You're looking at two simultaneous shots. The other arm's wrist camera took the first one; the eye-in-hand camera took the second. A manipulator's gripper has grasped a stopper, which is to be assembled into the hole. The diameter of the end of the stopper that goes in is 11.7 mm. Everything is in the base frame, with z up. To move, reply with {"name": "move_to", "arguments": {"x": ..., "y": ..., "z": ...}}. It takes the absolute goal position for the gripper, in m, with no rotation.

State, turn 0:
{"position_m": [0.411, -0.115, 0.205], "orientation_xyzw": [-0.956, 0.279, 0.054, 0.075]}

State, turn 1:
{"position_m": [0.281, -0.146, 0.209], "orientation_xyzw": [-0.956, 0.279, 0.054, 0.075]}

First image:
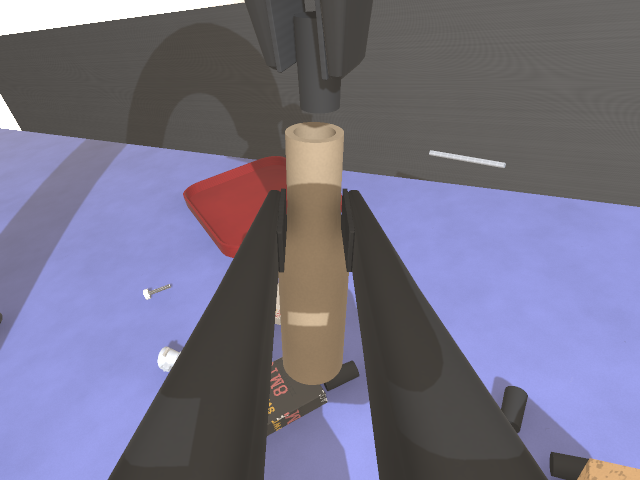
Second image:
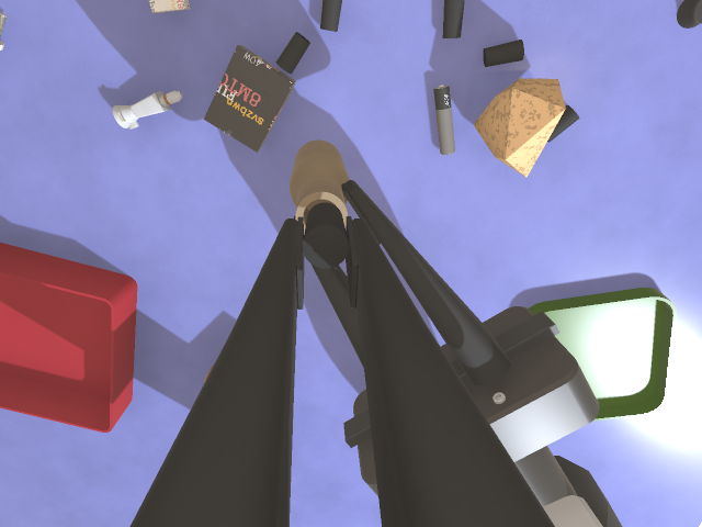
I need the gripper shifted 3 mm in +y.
{"name": "move_to", "arguments": {"x": 0.281, "y": -0.143, "z": 0.209}}
